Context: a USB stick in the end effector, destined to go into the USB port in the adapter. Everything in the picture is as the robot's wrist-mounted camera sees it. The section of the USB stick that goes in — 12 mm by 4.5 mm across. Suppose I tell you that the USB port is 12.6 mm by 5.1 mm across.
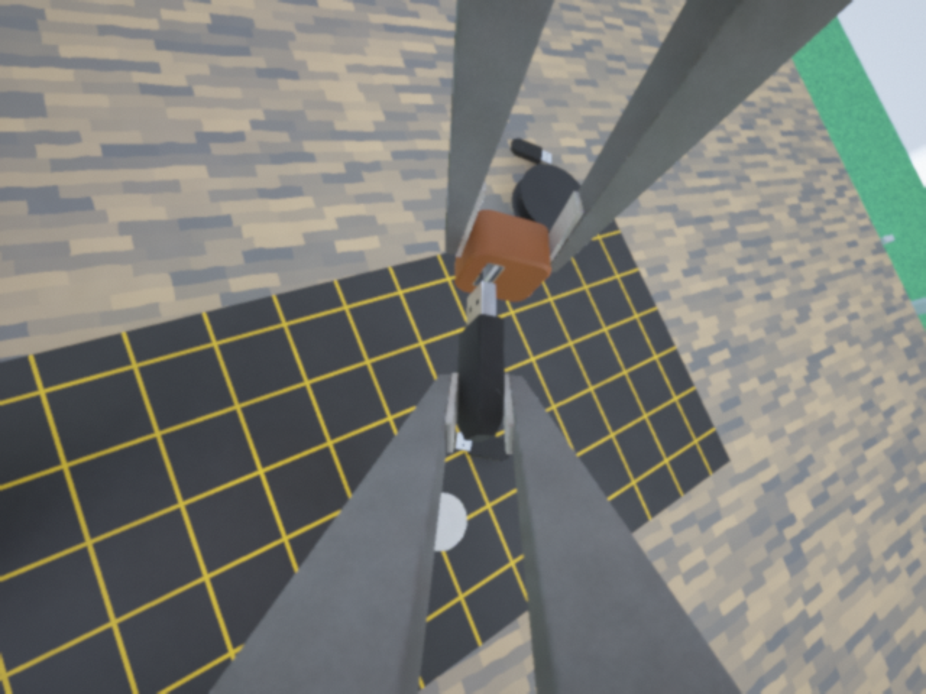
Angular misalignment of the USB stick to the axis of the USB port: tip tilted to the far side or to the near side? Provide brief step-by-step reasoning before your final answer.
Tip at [480, 290]
30 mm back along its center line: [479, 383]
If it were straight, that would be at [479, 381]
The difference has a component of 1.8 px to the far side
At about 1.18 px/mm, that's 1.8 / 1.18 = 1.5 mm
Its tail end leans asin(1.5 / 30) = 3° that way, so its tip points to the near side
Final answer: Near side

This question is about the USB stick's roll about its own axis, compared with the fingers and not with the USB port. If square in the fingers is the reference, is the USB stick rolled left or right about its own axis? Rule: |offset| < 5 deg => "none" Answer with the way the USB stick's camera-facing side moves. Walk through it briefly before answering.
Across its tip, its midline runs from [474, 289] to [487, 292]
Square in the fingers, that would run from [473, 290] to [488, 290]
So it's rolled about 24° right
Final answer: Right

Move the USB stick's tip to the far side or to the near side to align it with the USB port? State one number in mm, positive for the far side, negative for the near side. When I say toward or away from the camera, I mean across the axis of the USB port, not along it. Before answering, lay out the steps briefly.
Tip at [480, 290], USB port at [488, 276]
Gap along the axis ≈ 4.9 mm
Pushed straight in, it lands at [481, 277]
Its miss has a component of 1.4 px to the far side
Scale that way ≈ 1.79 px/mm
Offset = 1.4 / 1.79 = 0.8 mm
Final answer: -0.8
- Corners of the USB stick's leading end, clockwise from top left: [482, 280], [495, 283], [479, 300], [466, 297]
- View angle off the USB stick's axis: 61 deg
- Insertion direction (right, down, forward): [0.03, -0.91, 0.41]
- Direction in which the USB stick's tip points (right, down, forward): [0.02, -0.93, 0.36]
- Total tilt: 3 deg
